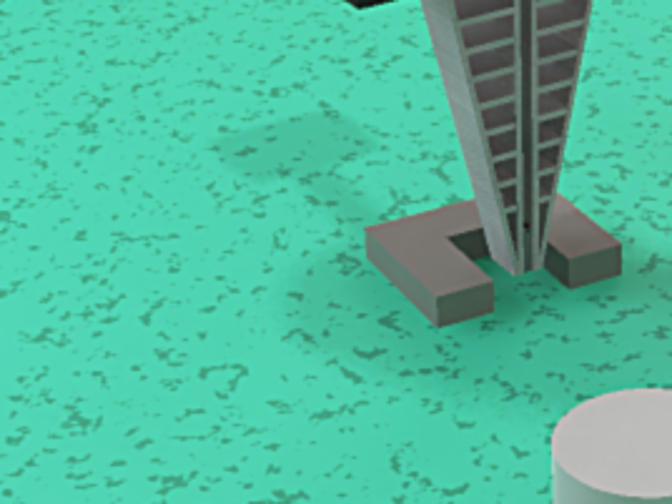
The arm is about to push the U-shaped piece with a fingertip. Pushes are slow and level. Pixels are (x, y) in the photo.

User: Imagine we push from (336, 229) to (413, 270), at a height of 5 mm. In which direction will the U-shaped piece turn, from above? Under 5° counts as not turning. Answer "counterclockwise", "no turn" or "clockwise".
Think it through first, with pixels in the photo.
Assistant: In the photo, it goes mostly right.
The center of mass is at (487, 246).
The push's line passes below the center of mass.
Pushing right, below the center of mass, turns it counterclockwise.
Answer: counterclockwise
